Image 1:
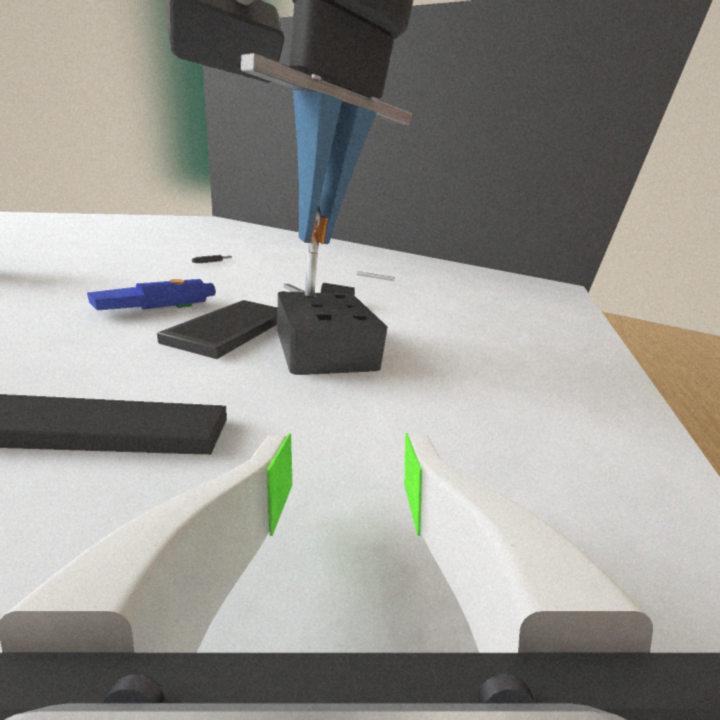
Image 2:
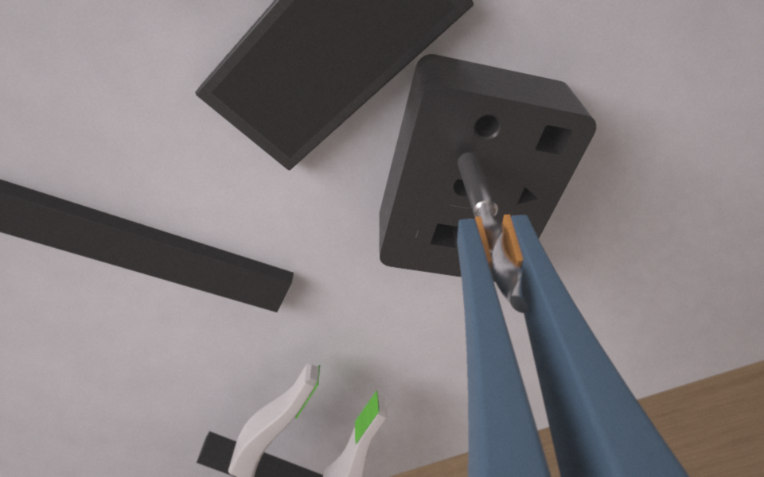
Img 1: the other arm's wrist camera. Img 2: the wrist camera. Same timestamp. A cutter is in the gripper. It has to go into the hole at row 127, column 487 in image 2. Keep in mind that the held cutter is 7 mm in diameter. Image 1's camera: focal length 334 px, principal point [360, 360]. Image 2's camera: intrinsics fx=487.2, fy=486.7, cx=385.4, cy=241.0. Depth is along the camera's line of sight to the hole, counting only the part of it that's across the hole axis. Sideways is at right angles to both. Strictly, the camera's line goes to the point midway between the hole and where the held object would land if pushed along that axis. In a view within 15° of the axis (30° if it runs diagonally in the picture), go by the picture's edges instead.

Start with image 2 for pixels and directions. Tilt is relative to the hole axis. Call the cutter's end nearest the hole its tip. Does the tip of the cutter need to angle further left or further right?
Further right

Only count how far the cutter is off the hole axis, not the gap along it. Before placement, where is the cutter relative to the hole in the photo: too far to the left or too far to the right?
It's too far to the left.

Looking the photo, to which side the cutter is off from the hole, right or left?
Left

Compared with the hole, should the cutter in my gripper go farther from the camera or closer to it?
It should go closer to the camera.

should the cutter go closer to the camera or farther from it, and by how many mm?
closer to the camera, 7 mm

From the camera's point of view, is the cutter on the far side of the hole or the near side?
The far side
